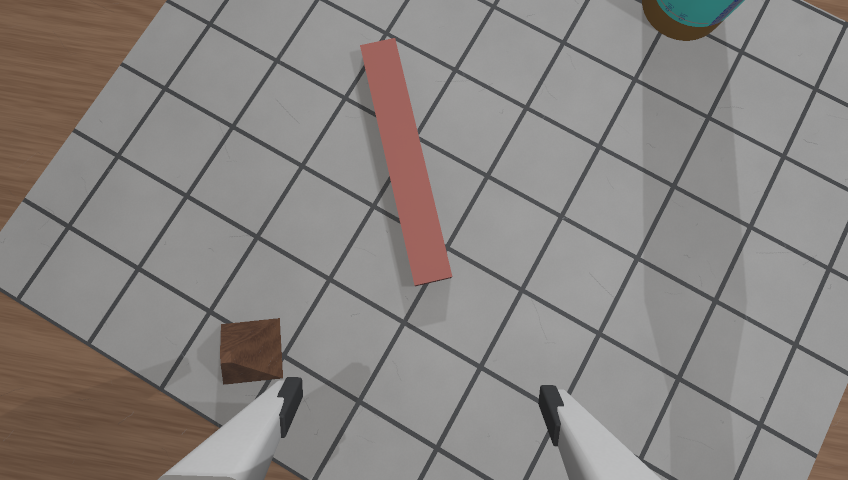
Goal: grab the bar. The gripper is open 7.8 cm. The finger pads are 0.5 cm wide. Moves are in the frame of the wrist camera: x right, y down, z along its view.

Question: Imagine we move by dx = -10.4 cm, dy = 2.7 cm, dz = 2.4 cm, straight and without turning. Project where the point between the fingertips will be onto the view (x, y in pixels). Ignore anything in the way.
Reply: [149, 441]

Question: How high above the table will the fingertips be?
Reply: 9.0 cm

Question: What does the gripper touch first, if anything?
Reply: Nothing
